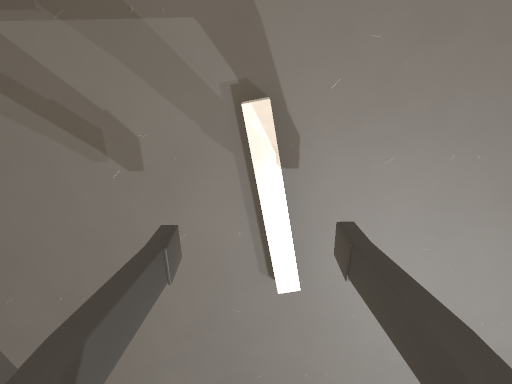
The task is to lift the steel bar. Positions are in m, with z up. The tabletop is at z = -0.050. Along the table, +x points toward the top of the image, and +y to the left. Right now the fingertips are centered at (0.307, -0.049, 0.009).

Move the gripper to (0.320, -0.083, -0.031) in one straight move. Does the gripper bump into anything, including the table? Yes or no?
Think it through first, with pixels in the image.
Path of the gripper's tip: (257, 239) to (304, 193)
Height above the table: 0.059 m to 0.019 m
Nothing is in the way.
Answer: No

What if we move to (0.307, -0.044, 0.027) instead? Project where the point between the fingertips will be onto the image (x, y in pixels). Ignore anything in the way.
(247, 256)

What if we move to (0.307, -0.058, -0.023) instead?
(269, 215)

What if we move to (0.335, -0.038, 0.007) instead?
(237, 192)
